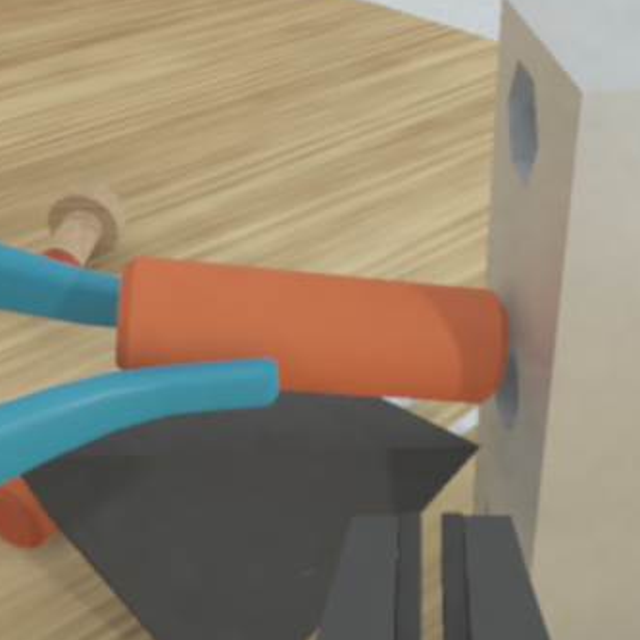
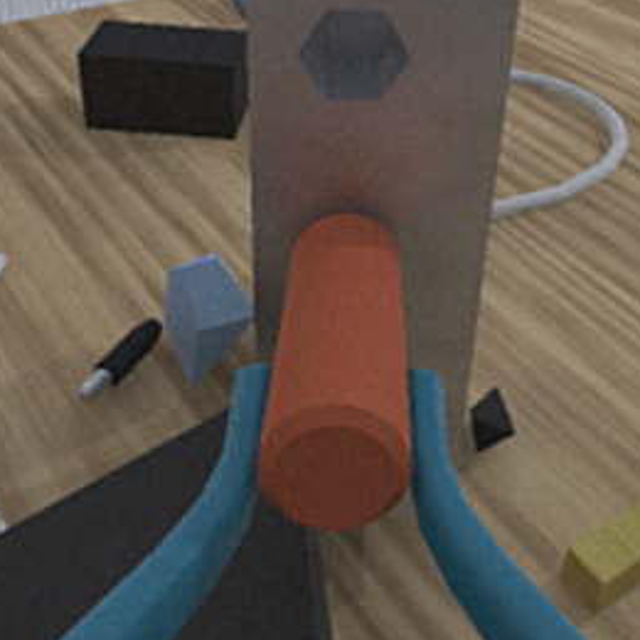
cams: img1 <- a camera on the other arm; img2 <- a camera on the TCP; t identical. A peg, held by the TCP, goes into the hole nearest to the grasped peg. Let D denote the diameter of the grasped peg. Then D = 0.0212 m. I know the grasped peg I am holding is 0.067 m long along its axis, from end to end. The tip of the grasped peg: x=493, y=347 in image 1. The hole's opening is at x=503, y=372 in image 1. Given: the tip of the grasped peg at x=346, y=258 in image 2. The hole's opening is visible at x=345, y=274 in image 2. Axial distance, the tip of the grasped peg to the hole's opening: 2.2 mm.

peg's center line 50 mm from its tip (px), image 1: x=219, y=324
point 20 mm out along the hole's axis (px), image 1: x=398, y=381
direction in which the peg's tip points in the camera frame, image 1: [0.98, 0.07, 0.20]
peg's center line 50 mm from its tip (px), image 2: x=338, y=406
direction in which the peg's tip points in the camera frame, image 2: [-0.04, -0.36, 0.93]
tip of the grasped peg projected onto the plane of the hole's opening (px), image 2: x=346, y=251
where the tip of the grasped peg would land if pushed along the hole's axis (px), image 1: x=505, y=346
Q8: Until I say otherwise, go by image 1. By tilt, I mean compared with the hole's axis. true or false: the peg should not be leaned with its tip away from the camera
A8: true
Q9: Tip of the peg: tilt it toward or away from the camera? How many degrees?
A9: Toward, 6°
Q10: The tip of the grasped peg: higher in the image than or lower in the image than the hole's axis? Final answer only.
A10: higher
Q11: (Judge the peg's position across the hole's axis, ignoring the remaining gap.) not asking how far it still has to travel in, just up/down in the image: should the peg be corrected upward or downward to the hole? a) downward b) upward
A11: a
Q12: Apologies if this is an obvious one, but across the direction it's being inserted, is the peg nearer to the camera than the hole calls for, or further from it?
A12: nearer
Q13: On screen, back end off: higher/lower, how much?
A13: Higher, 9°
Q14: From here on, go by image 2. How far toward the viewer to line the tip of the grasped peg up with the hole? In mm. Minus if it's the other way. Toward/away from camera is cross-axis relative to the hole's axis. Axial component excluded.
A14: -5.8
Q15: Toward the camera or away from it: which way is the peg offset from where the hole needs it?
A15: Toward
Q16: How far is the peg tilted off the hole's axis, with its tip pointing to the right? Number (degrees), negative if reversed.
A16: 1
